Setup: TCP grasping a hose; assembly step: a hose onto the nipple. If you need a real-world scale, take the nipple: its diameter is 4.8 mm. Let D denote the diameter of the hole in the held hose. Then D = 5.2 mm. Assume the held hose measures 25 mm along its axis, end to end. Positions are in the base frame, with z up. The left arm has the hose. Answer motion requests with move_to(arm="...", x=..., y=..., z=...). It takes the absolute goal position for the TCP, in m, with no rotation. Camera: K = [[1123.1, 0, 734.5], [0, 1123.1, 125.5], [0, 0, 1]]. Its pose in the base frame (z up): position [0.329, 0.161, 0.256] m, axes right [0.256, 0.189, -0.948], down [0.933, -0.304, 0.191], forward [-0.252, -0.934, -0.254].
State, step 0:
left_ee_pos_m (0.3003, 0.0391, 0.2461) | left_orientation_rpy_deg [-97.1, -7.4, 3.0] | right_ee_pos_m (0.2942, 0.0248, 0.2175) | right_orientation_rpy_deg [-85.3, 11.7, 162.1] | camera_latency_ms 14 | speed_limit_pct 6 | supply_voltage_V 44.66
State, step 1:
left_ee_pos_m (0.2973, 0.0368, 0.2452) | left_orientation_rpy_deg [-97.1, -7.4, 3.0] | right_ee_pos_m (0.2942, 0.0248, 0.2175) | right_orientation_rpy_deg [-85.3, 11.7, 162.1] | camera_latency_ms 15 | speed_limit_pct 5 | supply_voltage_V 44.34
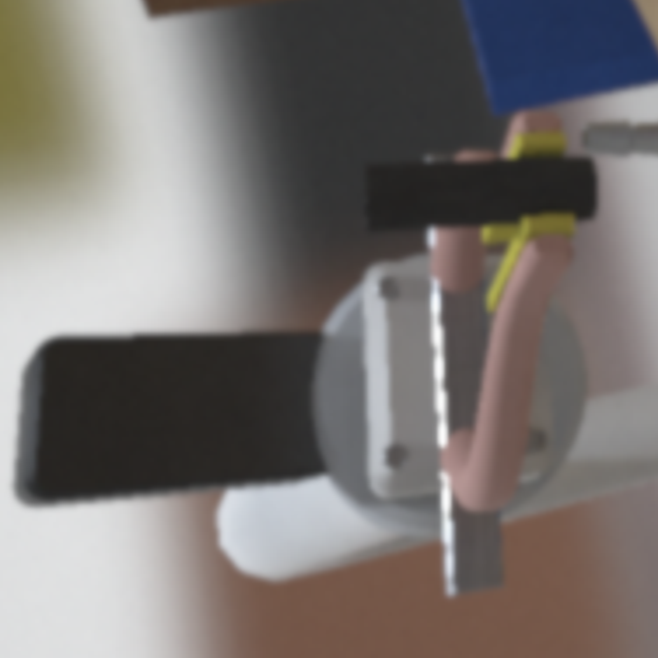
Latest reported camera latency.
15 ms

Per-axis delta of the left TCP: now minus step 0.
(-0.0030, -0.0023, -0.0009)

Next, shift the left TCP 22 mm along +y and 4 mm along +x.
move_to(arm="left", x=0.3013, y=0.0588, z=0.2452)
